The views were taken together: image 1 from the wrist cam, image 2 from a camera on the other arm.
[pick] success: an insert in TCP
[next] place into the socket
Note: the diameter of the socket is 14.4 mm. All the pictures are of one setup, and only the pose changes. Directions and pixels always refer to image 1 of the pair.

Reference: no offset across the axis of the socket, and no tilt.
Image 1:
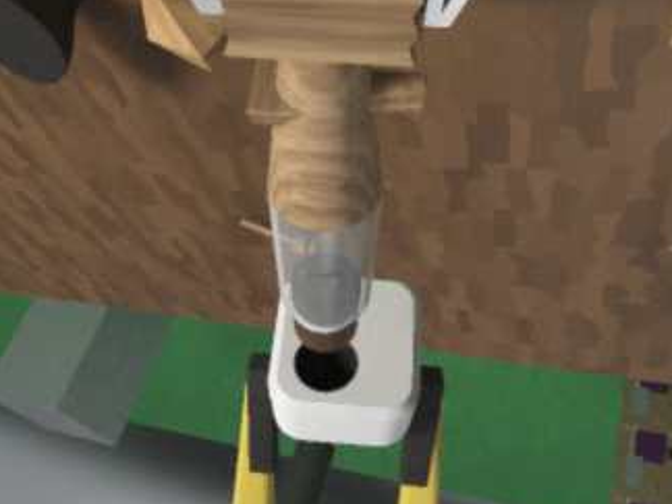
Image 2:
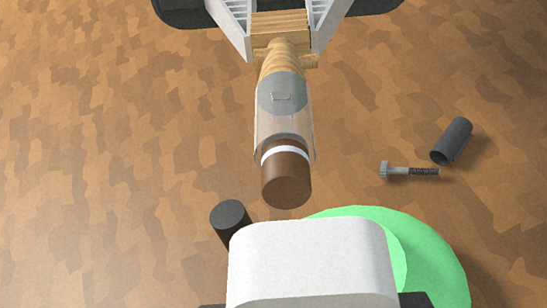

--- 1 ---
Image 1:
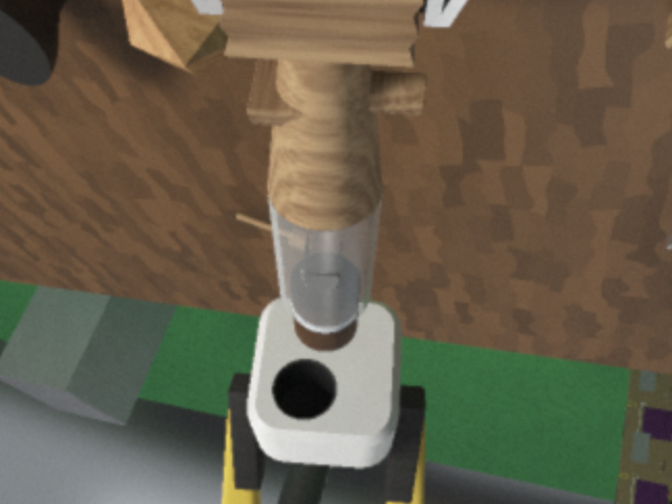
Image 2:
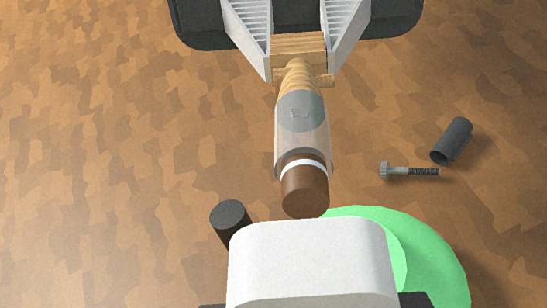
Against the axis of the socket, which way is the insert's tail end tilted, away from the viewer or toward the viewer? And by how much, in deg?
2 degrees away
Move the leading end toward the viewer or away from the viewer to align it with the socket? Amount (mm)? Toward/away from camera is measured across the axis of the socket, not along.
6.2 mm toward
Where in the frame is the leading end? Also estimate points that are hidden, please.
(325, 325)
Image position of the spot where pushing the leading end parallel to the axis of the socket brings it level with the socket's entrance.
(327, 362)

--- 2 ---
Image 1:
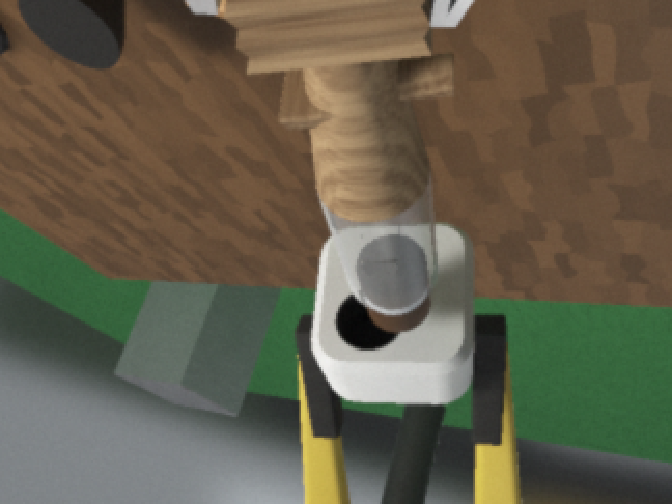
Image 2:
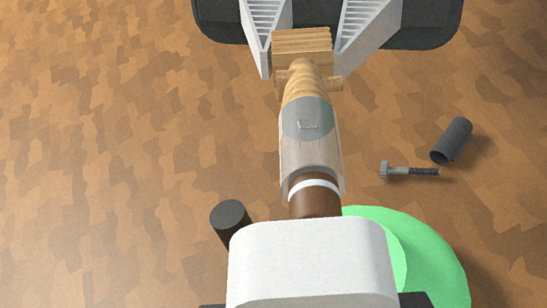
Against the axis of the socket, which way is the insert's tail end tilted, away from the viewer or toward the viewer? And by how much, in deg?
0 degrees
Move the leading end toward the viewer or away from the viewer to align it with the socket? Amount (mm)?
1.5 mm away
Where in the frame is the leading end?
(399, 305)
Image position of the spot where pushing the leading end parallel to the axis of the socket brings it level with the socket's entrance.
(401, 316)

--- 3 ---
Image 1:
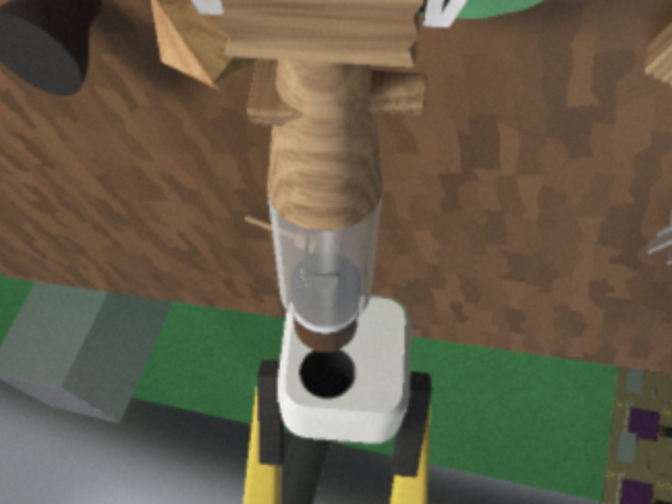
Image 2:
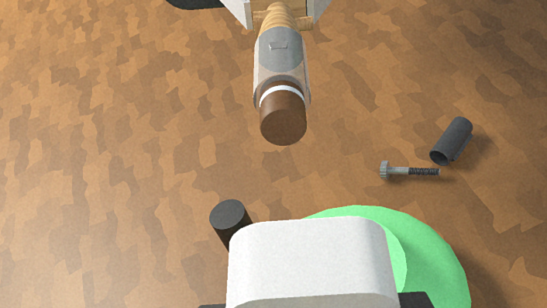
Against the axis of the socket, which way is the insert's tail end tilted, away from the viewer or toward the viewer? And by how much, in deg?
2 degrees away
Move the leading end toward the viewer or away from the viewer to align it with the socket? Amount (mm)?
5.3 mm away
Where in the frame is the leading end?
(325, 325)
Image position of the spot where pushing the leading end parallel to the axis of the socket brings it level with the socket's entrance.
(326, 389)

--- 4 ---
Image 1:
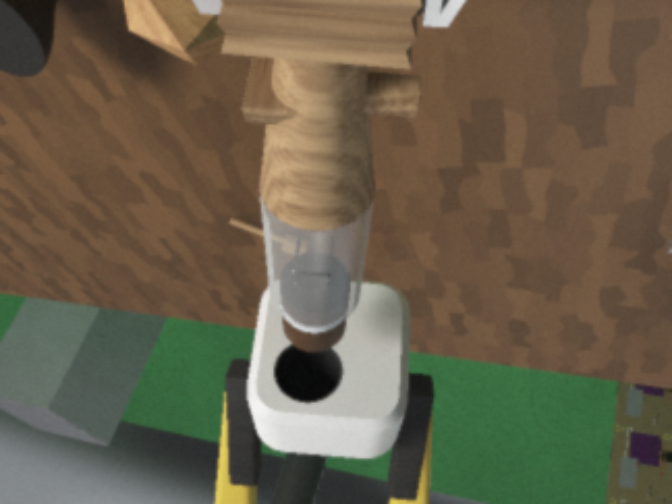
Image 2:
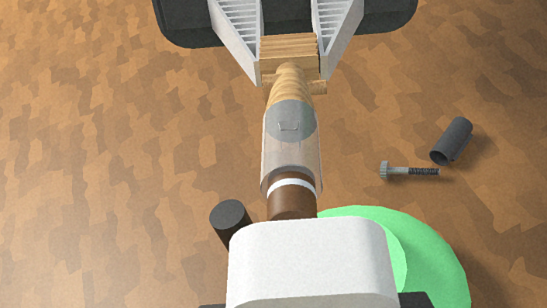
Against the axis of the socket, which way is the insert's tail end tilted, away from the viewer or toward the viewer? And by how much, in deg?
0 degrees
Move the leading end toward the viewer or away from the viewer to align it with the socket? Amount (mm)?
5.4 mm toward
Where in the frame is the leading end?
(314, 325)
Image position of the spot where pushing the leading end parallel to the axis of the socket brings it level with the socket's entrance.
(314, 349)

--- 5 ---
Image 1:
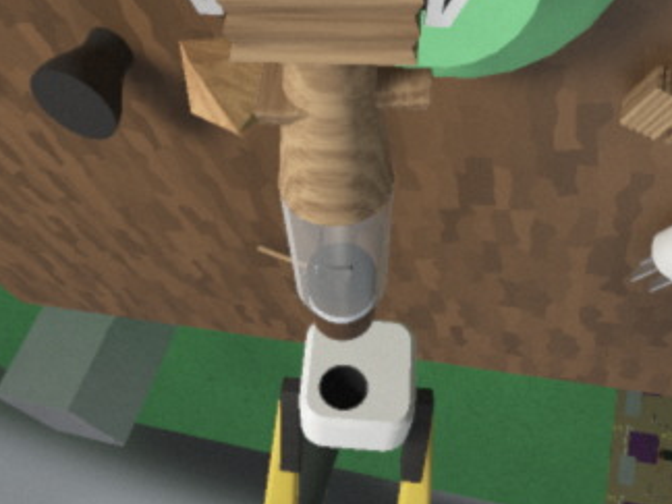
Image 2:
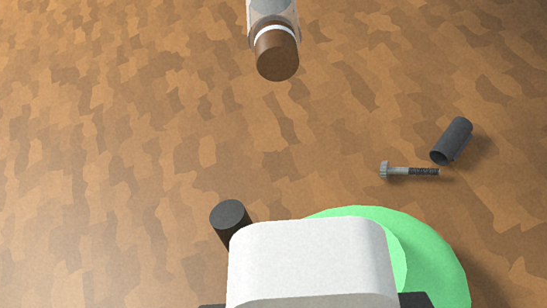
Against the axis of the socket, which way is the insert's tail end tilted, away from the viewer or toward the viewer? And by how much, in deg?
2 degrees toward
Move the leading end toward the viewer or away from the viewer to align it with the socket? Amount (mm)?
10.4 mm away
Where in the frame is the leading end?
(343, 314)
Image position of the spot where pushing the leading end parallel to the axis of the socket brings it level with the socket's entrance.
(338, 417)
